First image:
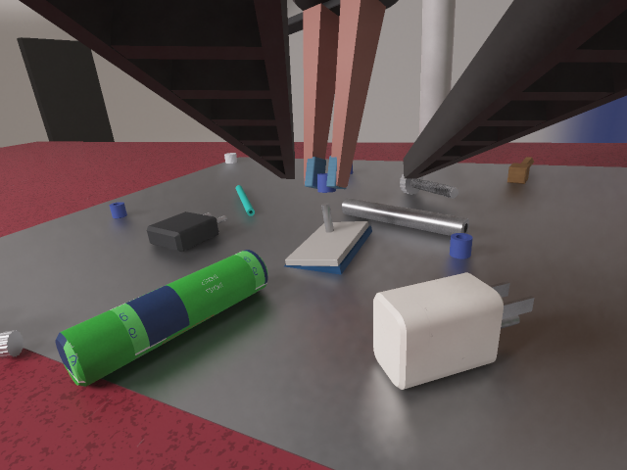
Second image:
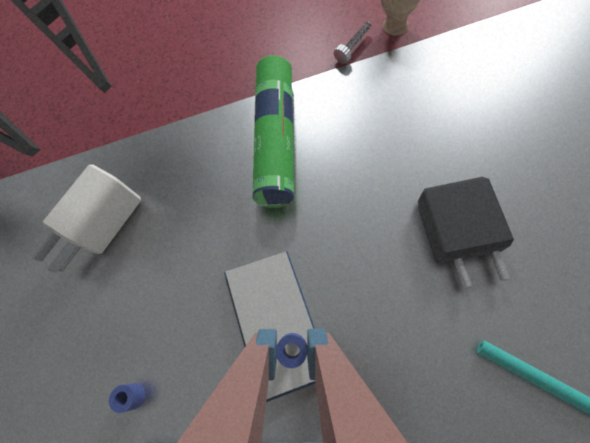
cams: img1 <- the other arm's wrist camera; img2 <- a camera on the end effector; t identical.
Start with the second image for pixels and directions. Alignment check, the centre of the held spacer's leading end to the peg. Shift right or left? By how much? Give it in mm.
Right, 0.2 mm
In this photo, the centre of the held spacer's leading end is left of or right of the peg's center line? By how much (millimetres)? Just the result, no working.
Left, 0.2 mm
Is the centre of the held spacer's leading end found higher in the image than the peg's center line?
No
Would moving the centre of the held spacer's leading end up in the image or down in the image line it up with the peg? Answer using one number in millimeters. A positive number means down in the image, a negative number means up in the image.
-3.5
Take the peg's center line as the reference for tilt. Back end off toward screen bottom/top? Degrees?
Toward screen bottom, 10°
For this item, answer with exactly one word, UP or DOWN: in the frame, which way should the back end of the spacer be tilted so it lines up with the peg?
UP
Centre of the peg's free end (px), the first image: (325, 204)
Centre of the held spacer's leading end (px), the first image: (326, 191)
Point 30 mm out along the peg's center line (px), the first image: (318, 162)
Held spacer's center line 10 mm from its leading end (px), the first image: (326, 177)
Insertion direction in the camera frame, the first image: [0.17, 0.93, 0.33]
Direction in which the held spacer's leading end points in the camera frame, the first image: [0.04, 0.97, 0.23]
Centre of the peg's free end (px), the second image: (293, 341)
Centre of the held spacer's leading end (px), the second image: (292, 348)
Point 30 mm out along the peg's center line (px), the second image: (292, 334)
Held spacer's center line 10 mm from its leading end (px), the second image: (291, 350)
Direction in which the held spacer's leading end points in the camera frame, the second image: [0.03, 0.22, 0.97]
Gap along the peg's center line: 8.3 mm
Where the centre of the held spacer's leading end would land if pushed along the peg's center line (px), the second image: (292, 349)
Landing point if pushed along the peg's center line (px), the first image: (328, 202)
